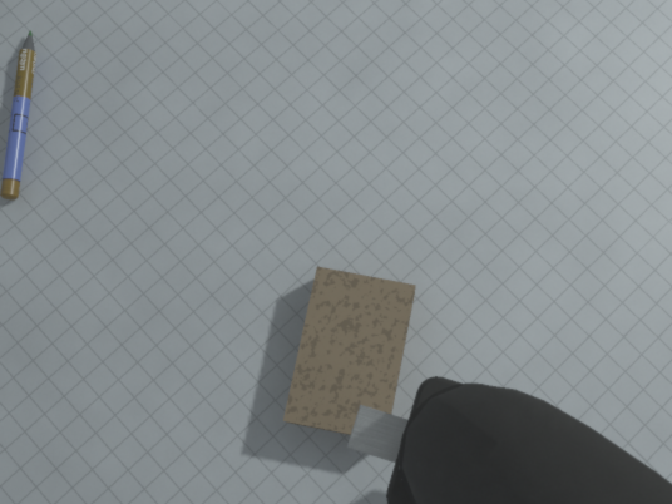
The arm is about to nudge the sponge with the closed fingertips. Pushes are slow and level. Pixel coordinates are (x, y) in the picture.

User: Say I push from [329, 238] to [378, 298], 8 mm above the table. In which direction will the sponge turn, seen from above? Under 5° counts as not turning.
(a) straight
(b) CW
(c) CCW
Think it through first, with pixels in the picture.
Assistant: In the picture, it goes mostly down.
The center of mass is at [351, 354].
The push's line passes right of the center of mass.
Pushing down, right of the center of mass, turns it clockwise.
Answer: b
